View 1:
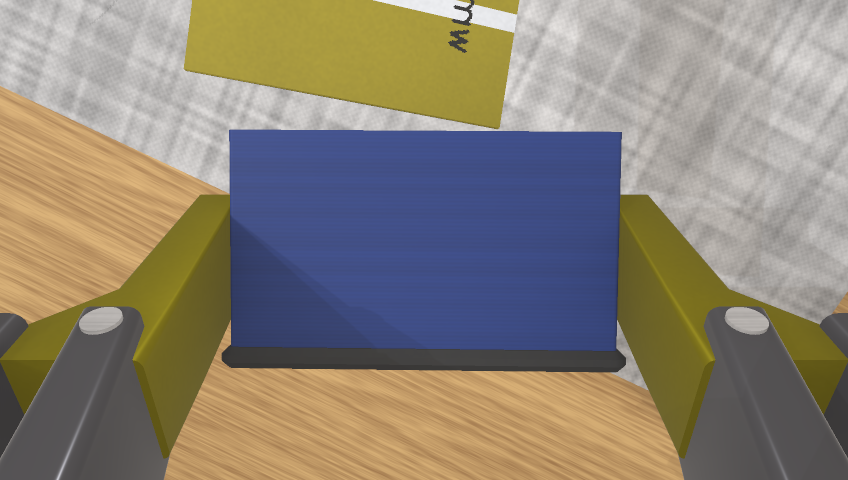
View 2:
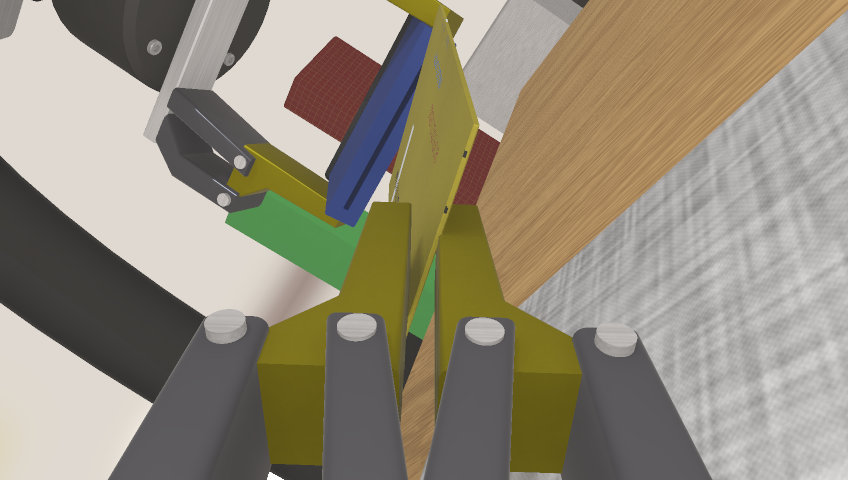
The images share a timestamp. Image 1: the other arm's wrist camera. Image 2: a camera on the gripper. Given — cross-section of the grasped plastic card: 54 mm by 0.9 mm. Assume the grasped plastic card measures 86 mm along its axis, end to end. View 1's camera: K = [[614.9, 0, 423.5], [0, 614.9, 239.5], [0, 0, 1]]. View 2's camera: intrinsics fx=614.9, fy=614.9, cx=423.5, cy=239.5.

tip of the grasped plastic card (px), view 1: (351, 101)
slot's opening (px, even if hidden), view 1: (424, 134)
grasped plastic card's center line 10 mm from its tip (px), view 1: (359, 42)
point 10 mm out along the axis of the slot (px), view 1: (425, 74)
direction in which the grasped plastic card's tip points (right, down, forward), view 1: [-0.15, 0.99, 0.05]
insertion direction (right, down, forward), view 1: [-0.01, 1.00, 0.06]
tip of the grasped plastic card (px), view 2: (413, 101)
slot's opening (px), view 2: (387, 133)
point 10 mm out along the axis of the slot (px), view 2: (389, 142)
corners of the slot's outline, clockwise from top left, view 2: (430, 49), (435, 52), (348, 208), (343, 206)
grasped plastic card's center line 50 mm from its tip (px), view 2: (418, 179)
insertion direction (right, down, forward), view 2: [-0.10, -0.41, 0.90]
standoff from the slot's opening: 5.6 mm
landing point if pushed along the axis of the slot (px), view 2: (412, 97)
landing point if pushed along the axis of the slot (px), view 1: (351, 134)
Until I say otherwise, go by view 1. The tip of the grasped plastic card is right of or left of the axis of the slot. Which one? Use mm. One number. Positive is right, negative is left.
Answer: -12.5
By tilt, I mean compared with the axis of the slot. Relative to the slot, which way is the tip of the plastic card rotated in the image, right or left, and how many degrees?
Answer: Left, 8.0 degrees
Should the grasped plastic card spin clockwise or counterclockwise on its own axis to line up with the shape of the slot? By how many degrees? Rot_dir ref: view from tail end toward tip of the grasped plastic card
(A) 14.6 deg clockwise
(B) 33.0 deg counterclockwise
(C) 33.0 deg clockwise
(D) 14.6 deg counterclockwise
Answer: A
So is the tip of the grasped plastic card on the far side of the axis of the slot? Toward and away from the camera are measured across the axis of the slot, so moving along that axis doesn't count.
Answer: yes
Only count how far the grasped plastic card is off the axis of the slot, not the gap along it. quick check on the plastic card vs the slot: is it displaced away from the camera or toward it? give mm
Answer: away from the camera, 2.1 mm
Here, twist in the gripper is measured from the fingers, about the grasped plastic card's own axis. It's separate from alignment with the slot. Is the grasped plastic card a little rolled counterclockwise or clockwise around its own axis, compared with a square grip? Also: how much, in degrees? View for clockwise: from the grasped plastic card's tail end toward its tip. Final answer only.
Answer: clockwise, 14.1 deg
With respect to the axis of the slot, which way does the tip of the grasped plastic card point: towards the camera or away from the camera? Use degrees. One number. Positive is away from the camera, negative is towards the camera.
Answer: 0.5
